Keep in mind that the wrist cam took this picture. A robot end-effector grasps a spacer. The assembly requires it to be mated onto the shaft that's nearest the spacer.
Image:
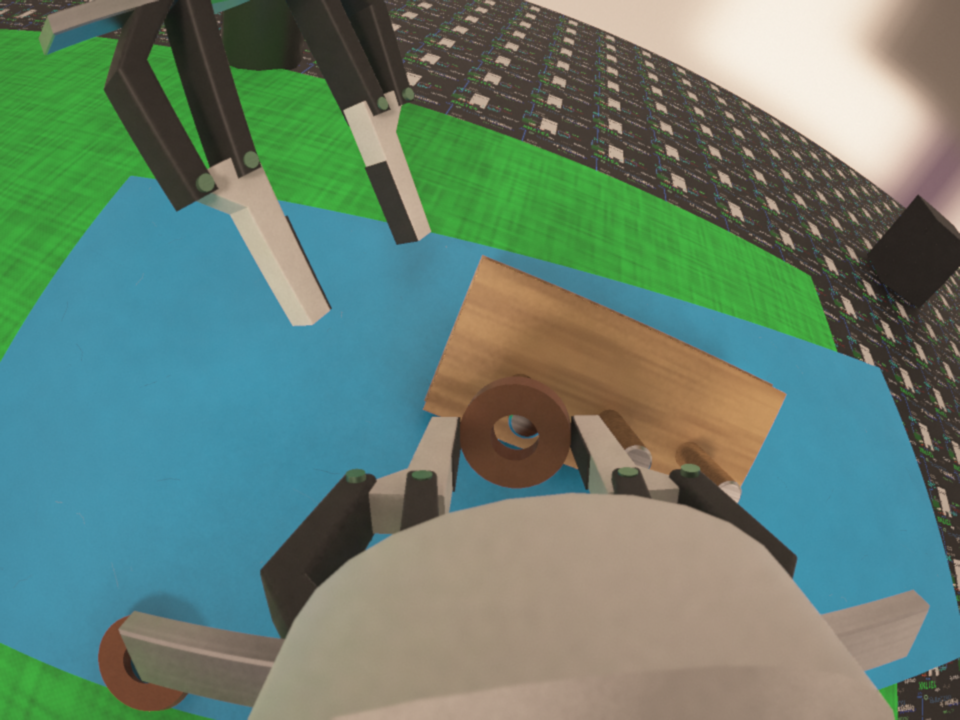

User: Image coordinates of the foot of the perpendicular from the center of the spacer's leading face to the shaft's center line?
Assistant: [528, 427]
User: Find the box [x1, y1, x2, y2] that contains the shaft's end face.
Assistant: [511, 406, 543, 436]
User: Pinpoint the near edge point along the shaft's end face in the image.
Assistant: [524, 406]
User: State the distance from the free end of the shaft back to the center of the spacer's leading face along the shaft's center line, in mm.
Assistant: 6.2
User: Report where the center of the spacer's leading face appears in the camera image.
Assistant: [517, 428]
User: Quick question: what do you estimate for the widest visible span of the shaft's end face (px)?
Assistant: 32
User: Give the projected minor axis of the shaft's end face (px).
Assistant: 30
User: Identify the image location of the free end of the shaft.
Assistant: [527, 421]
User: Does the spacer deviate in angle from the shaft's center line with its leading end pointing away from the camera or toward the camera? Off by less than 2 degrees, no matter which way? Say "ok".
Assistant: ok
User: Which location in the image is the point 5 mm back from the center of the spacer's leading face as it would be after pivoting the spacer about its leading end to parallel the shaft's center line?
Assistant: [517, 433]
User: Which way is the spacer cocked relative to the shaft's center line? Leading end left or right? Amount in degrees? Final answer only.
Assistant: 9 degrees right
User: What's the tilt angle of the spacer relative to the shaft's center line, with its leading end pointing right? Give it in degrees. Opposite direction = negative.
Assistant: 9
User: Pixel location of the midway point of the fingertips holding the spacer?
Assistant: [515, 432]
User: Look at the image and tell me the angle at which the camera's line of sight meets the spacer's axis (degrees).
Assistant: 21
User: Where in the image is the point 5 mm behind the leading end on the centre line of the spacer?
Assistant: [515, 433]
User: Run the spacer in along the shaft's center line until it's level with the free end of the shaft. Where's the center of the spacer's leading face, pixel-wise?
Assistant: [516, 422]
